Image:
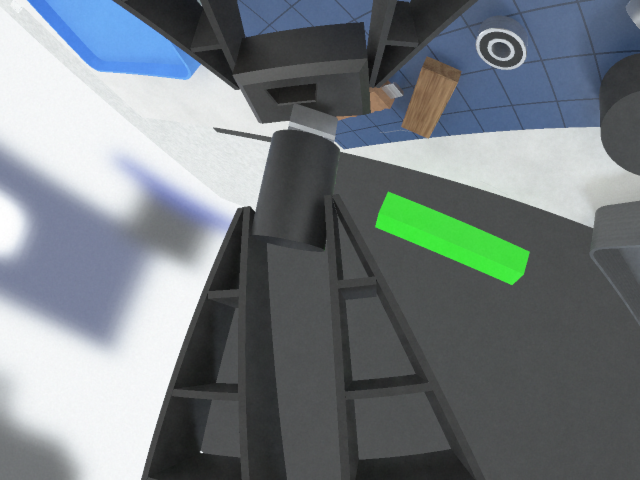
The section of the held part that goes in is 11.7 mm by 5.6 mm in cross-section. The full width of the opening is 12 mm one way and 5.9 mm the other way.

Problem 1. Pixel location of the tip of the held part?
(312, 115)
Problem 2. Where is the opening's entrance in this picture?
(293, 95)
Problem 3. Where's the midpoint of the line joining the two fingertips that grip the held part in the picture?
(292, 211)
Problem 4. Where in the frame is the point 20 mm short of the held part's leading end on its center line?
(298, 188)
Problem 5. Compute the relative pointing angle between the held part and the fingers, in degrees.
15
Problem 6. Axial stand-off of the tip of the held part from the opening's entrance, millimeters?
1.1 mm
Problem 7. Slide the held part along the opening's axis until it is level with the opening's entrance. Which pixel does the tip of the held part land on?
(312, 111)
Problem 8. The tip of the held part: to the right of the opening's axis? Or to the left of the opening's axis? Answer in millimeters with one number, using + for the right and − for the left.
5.0
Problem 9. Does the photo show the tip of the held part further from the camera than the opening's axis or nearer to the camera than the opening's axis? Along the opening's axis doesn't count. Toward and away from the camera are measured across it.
Further
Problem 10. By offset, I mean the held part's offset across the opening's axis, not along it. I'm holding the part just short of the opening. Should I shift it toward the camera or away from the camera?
I should shift it toward the camera.
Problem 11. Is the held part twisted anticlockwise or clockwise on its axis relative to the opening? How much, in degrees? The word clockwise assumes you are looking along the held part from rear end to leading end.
31 deg clockwise
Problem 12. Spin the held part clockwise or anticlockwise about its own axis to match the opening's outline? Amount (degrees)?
31 deg anticlockwise
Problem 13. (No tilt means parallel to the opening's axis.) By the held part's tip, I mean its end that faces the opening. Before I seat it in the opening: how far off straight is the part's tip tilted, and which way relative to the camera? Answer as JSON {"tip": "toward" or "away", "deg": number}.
{"tip": "toward", "deg": 6}
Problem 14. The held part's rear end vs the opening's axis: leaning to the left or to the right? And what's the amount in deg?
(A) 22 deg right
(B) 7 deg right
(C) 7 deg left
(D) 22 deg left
C
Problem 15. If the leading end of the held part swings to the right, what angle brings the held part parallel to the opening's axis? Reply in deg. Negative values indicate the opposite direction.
-7
